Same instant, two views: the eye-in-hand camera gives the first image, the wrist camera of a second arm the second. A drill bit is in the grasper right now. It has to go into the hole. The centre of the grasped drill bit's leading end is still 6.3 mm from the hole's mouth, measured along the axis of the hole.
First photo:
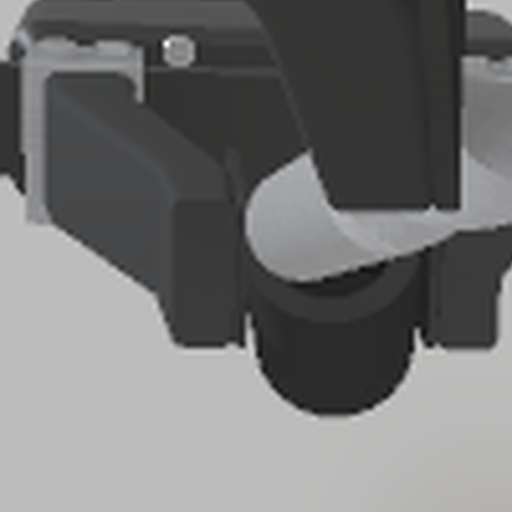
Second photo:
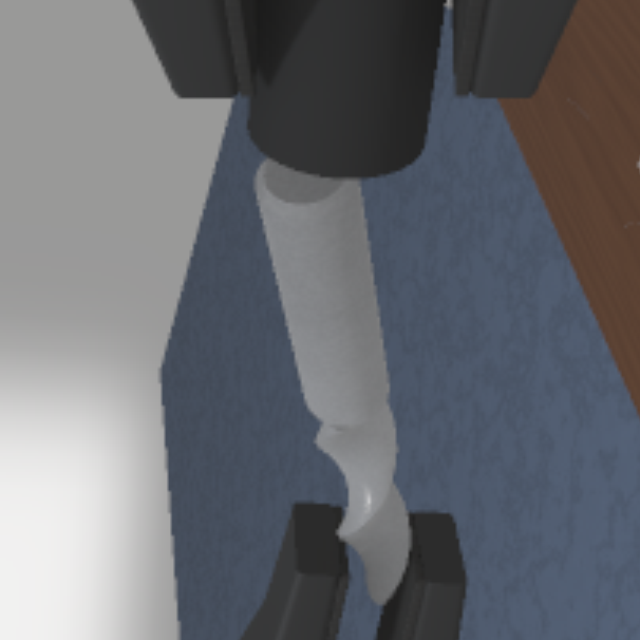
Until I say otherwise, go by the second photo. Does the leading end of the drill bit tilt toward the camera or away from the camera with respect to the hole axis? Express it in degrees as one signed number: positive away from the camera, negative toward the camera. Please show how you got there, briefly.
Leading end at [305, 171]
50 mm back along its center line: [349, 402]
If it were straight, that would be at [276, 487]
The difference has a component of 75.0 px away from the camera
At about 5.07 px/mm, that's 75.0 / 5.07 = 14.8 mm
Its tail end leans asin(14.8 / 50) = 17° that way, so its leading end points toward the camera
Answer: -17

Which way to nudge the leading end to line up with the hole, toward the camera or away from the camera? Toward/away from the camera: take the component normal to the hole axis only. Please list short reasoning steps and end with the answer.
The second photo: leading end at [305, 171], hole at [336, 131]
The first photo: leading end at [300, 224], hole at [330, 236]
Let g be the gap along the axis, d the offset away from the second photo's camera, and s the offset to the right in the second photo
s ≈ -3.1 mm
In the second photo it looks 5.0 mm out along the axis: 0.87 g - 0.5 d - 0.01 s = 5.0
In the first photo it looks 1.3 mm out along the axis: 0.36 g - 0.93 d + 0.01 s = 1.3
Solving: g = 6.3 mm, d = 1.0 mm
Answer: toward
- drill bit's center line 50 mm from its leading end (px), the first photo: [400, 180]
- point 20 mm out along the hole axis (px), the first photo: [327, 164]
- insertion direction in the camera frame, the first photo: [-0.10, 0.28, 0.95]
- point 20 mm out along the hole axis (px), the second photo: [322, 276]
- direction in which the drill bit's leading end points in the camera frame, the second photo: [-0.10, -0.65, -0.75]
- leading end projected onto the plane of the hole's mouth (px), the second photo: [309, 124]
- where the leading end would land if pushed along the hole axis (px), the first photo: [302, 245]
